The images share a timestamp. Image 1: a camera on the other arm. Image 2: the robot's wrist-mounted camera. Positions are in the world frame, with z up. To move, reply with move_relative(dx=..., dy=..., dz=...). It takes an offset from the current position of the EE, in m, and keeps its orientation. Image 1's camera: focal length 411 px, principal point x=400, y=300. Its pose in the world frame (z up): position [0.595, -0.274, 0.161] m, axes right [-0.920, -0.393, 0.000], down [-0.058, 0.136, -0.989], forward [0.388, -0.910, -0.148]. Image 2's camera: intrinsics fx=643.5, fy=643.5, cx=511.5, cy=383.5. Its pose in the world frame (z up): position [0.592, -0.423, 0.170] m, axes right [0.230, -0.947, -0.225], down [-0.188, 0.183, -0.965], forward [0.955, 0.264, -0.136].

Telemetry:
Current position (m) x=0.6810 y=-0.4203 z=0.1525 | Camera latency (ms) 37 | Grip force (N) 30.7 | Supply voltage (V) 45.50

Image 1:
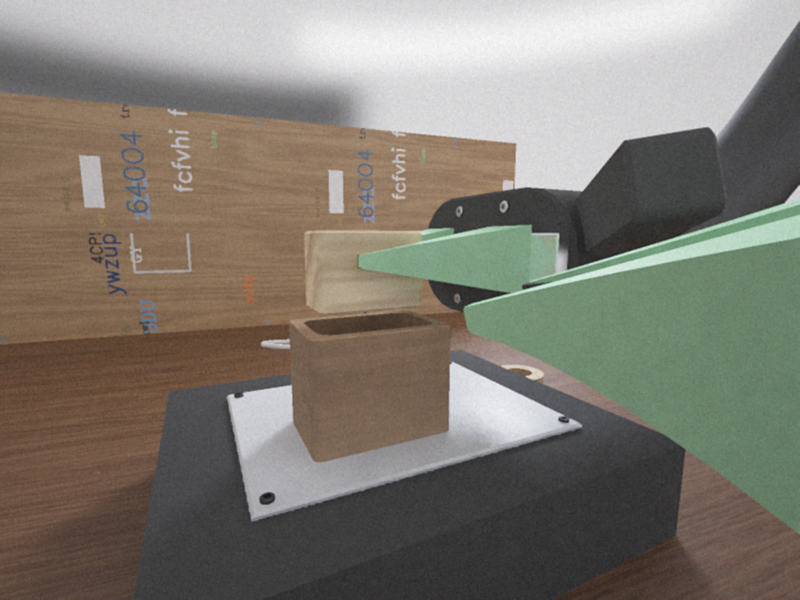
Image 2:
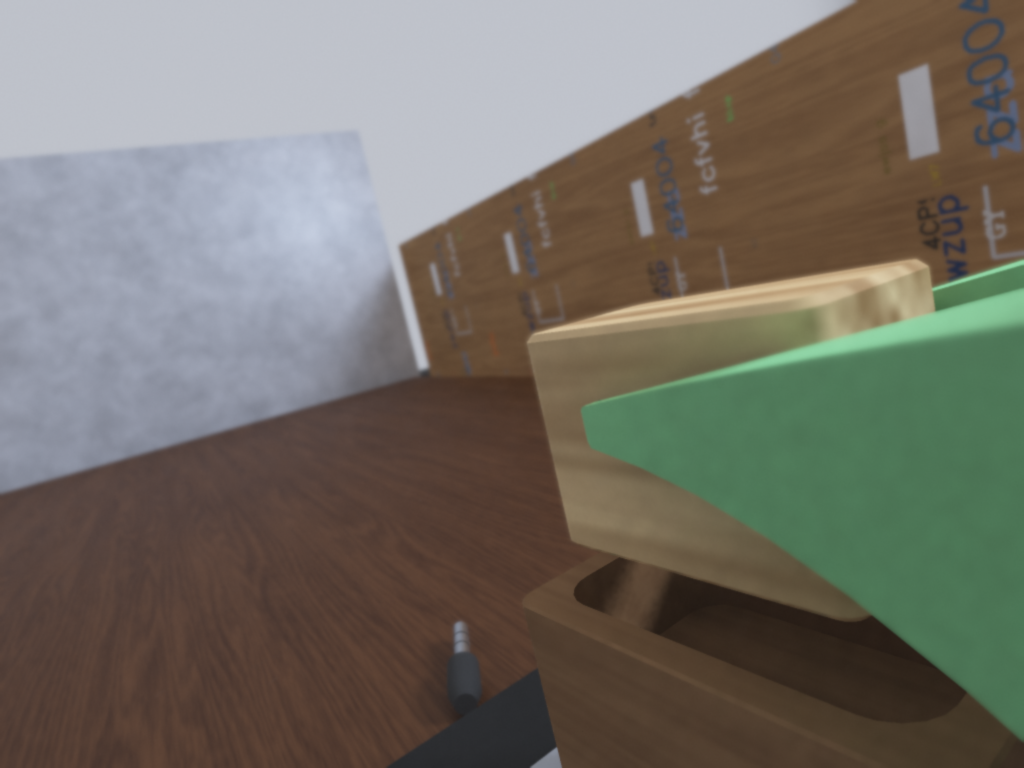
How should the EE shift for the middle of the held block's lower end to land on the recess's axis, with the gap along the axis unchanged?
move_relative(dx=-0.0007, dy=-0.0021, dz=0.0000)
